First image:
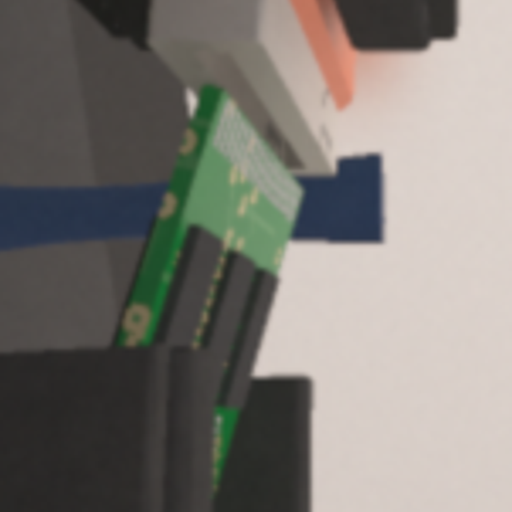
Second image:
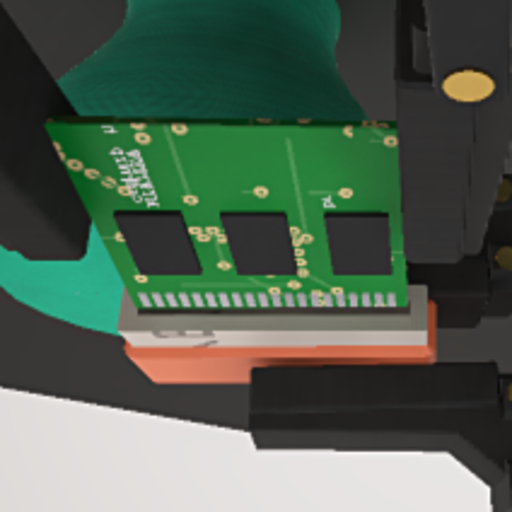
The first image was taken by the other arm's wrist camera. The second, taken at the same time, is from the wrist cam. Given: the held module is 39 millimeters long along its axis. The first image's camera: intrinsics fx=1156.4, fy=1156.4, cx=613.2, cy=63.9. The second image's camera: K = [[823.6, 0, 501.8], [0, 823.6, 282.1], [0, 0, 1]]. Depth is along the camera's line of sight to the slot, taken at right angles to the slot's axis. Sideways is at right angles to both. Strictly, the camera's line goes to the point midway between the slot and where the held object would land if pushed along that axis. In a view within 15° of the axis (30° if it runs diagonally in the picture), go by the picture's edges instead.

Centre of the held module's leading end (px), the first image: x=262, y=145
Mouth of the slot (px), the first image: x=261, y=122
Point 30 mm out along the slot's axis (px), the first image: x=235, y=466
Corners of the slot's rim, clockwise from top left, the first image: x=194, y=51, x=229, y=52, x=307, y=169, x=283, y=169
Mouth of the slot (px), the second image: x=276, y=307
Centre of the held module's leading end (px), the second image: x=274, y=303
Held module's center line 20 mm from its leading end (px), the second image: x=252, y=221
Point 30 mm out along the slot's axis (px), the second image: x=238, y=219
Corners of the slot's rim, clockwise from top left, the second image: x=139, y=300, x=410, y=300, x=410, y=315, x=137, y=315
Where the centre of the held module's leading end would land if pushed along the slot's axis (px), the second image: x=276, y=309
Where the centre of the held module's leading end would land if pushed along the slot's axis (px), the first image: x=264, y=122
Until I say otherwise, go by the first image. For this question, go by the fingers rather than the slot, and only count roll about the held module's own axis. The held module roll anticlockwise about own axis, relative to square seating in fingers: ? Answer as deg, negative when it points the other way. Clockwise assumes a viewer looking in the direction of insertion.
0
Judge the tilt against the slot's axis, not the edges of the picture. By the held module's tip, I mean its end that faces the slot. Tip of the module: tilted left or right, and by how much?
Right by 12°
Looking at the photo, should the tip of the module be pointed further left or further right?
It should be pointed further left.
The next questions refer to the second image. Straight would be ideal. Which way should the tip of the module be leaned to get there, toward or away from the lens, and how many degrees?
Away from the lens, 12°
